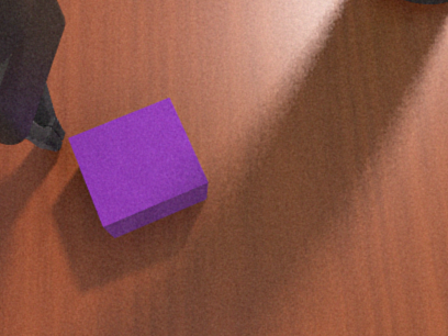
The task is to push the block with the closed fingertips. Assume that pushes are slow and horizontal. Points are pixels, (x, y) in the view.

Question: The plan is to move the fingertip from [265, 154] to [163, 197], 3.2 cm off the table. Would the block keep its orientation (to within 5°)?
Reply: No
